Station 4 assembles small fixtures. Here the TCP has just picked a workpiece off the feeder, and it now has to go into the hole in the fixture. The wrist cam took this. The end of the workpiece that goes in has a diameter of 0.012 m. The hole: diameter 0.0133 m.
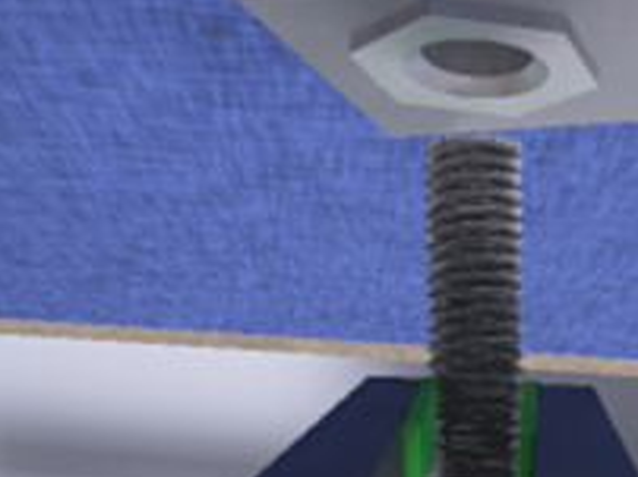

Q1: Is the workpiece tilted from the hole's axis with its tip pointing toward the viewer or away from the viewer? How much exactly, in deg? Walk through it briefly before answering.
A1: If it were straight, the workpiece would be seen about 70° from end-on
It's seen about 75° from end-on
Its tail end leans 75 - 70 = 5° away from the viewer, so its tip points toward the viewer
Final answer: toward, 5 deg
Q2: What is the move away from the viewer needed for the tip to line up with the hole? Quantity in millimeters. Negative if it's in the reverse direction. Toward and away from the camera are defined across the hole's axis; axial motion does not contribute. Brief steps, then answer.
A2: Tip at (473, 144), hole at (475, 70)
Gap along the axis ≈ 7.6 mm
Pushed straight in, it lands at (477, 85)
Its miss has a component of 15.4 px away from the viewer
Scale that way ≈ 3.31 px/mm
Offset = 15.4 / 3.31 = 4.7 mm
Final answer: -4.7
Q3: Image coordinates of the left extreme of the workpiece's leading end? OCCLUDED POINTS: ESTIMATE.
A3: (424, 144)
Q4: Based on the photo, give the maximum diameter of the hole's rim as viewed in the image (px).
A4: 113 px
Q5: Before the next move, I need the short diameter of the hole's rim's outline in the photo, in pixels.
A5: 45 px
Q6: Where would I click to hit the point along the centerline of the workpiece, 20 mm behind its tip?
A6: (474, 310)
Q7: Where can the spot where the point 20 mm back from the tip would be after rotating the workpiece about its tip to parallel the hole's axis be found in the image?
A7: (461, 307)
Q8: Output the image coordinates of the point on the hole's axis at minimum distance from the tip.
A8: (470, 130)
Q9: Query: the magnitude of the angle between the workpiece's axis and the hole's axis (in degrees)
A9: 7 deg
